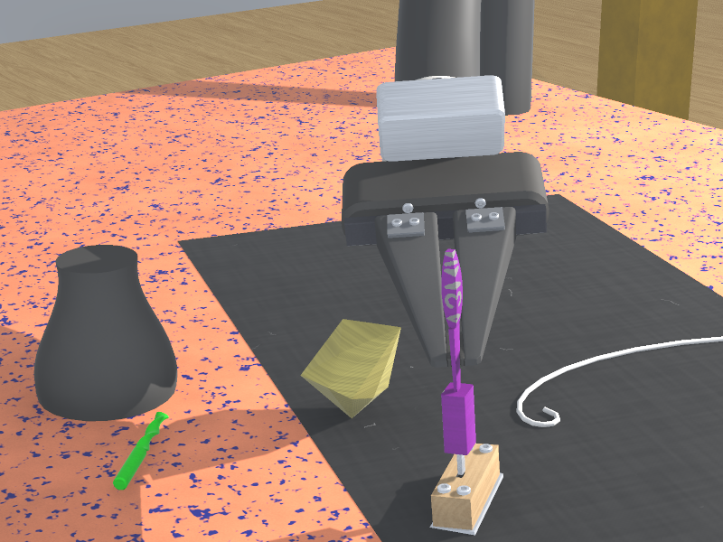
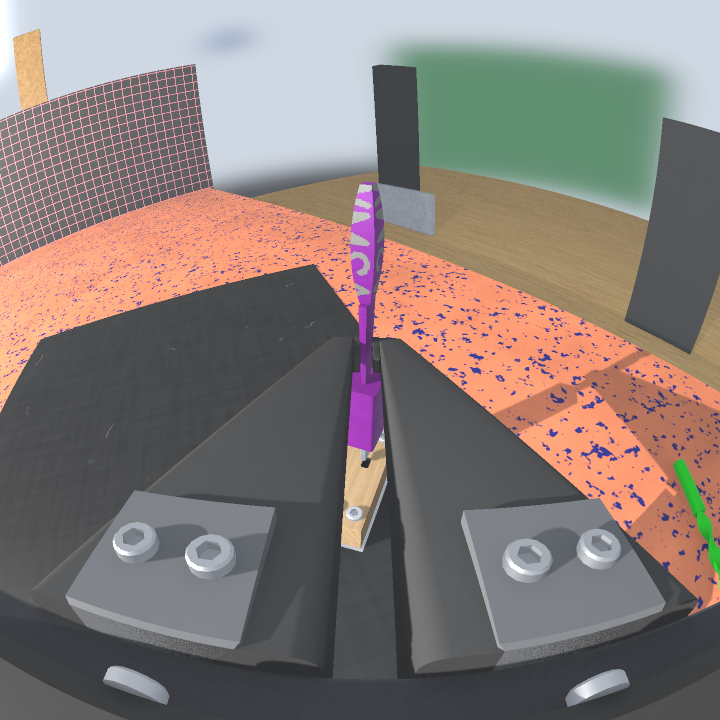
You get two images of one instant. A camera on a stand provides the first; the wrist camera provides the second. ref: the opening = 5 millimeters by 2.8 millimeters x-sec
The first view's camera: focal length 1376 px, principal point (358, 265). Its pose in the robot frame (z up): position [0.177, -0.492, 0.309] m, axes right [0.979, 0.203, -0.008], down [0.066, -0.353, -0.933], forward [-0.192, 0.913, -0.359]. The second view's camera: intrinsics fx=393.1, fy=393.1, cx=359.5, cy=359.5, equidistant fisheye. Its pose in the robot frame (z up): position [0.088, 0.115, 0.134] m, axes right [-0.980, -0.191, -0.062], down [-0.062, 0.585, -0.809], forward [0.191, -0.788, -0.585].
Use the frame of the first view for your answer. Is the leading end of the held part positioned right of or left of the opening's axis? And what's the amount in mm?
right, 0.5 mm

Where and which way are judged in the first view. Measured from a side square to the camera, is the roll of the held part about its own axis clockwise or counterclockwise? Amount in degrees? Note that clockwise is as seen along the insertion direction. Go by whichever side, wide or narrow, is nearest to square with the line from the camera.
Hard to tell from this view: probably between 54 degrees clockwise and 9 degrees clockwise. I'd look again from closer, or from another side.

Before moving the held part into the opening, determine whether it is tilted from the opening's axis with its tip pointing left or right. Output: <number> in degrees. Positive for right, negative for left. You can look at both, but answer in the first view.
-1

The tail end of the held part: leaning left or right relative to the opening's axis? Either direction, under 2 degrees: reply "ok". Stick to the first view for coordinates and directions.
ok

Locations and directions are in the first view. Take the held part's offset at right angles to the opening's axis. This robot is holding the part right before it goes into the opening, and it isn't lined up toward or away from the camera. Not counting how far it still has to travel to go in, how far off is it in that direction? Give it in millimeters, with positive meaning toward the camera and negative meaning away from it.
+1.6 mm

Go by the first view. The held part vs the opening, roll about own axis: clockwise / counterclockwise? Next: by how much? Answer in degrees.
clockwise, 3 degrees

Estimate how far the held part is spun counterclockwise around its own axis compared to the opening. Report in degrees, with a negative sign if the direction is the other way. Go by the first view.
-3

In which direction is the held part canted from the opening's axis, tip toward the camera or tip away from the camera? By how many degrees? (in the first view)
0 degrees

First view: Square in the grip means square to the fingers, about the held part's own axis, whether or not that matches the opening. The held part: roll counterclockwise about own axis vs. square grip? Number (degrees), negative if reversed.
-20
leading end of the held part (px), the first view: (461, 472)
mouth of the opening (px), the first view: (460, 474)
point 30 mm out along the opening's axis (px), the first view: (456, 411)
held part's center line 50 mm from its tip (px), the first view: (455, 364)
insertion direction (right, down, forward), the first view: [0.08, 0.94, 0.33]
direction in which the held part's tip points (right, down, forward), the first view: [0.07, 0.94, 0.33]
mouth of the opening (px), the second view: (366, 462)
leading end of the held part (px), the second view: (364, 456)
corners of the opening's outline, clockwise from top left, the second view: (364, 456), (371, 458), (367, 468), (360, 466)
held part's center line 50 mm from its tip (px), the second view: (366, 351)
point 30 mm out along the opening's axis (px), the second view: (368, 407)
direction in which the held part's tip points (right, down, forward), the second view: [0.00, 0.79, 0.61]
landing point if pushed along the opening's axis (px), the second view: (364, 459)
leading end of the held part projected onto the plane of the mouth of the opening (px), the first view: (461, 476)
